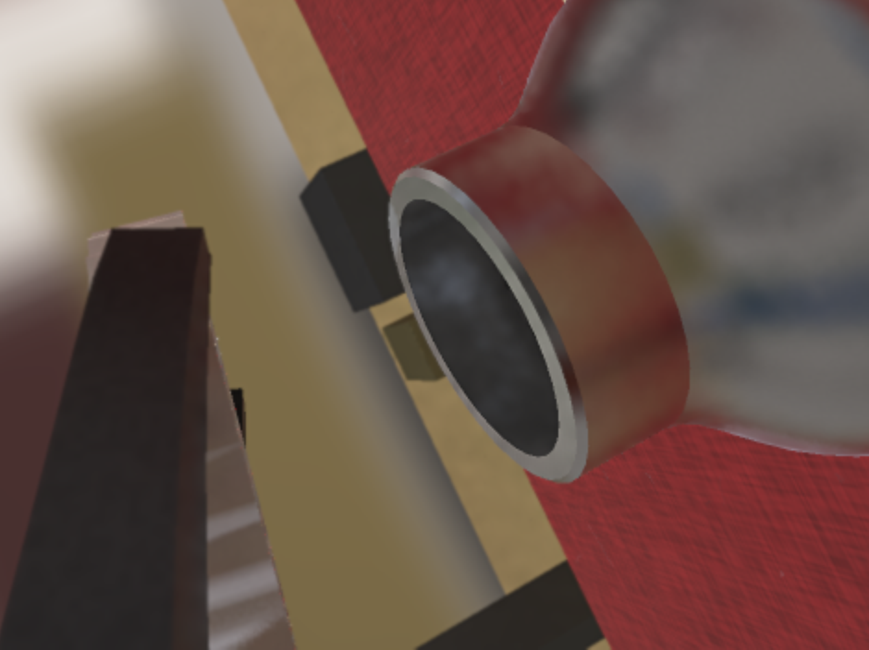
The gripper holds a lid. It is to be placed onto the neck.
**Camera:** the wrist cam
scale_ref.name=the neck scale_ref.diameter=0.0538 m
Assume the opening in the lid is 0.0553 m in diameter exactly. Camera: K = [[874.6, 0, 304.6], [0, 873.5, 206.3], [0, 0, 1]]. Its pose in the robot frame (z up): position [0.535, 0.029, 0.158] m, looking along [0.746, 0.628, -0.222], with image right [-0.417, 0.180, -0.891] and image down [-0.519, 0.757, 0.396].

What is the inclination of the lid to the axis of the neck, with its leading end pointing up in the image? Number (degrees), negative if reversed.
-10

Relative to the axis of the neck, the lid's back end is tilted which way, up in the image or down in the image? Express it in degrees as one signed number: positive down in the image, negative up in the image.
-10

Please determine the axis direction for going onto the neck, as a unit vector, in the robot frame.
[0.00, 0.00, -1.00]

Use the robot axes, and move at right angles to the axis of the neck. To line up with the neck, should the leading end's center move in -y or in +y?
+y

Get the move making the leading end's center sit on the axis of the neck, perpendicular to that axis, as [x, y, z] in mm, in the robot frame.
[8.8, 13.9, 0.0]

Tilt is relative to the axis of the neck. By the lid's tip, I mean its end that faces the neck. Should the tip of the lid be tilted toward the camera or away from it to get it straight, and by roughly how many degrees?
Away from the camera, 3°

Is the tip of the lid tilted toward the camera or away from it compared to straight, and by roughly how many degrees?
Toward the camera, 3°

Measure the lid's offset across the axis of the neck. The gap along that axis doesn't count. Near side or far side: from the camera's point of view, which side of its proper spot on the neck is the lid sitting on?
Near side
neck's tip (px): x=470, y=326
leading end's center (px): x=239, y=429
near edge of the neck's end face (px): x=529, y=298
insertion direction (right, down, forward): [0.89, -0.40, 0.22]
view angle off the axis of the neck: 71°
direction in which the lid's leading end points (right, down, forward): [0.96, -0.25, 0.13]
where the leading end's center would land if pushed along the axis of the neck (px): x=499, y=299
